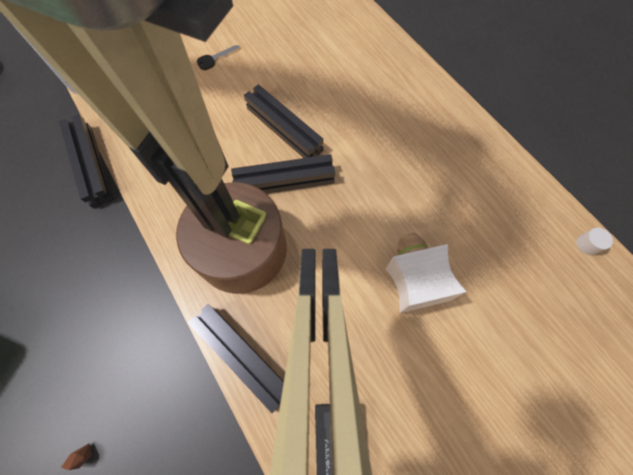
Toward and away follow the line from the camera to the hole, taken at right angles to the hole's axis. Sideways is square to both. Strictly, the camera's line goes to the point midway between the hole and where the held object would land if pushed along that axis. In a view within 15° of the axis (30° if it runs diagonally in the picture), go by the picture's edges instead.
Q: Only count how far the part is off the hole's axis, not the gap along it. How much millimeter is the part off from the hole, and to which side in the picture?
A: 13 mm to the left
